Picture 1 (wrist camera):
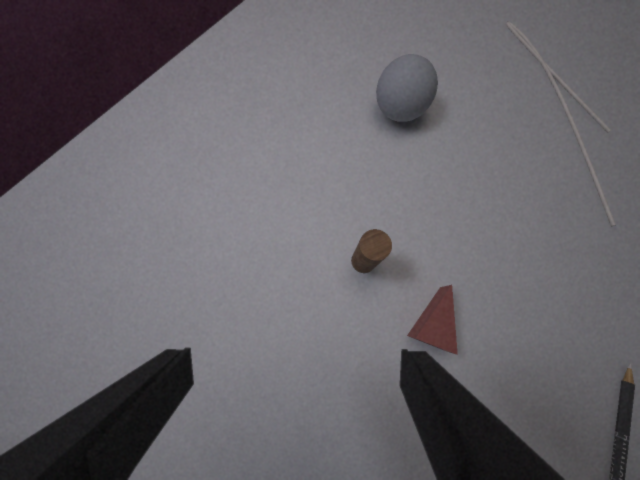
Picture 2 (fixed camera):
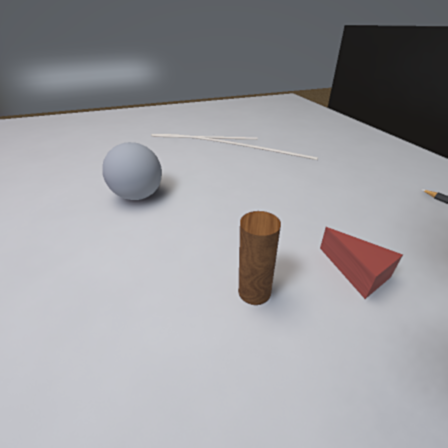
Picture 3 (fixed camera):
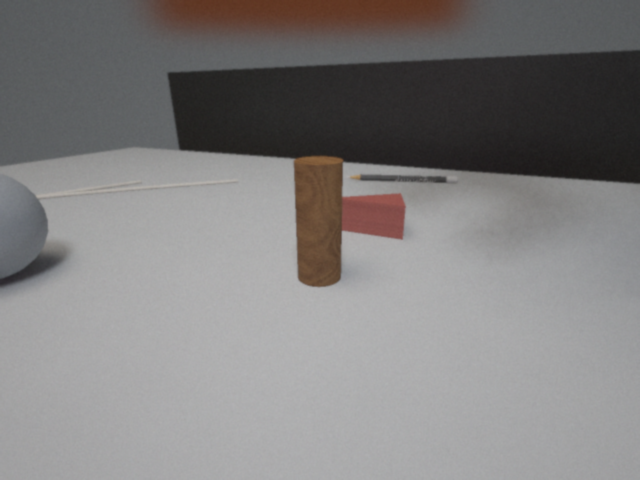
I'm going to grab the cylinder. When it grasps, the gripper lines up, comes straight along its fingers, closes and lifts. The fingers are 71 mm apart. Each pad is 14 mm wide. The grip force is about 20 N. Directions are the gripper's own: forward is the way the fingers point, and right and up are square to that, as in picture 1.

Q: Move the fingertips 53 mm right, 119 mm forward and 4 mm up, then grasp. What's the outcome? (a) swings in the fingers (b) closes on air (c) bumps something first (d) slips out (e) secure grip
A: b

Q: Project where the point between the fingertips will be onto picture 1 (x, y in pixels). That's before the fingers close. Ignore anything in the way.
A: (379, 265)

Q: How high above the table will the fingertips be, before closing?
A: 73 mm

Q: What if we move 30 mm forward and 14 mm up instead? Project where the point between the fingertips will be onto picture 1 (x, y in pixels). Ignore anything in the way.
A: (302, 295)

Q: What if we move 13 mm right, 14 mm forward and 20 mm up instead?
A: (331, 294)

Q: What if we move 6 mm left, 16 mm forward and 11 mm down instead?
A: (285, 365)
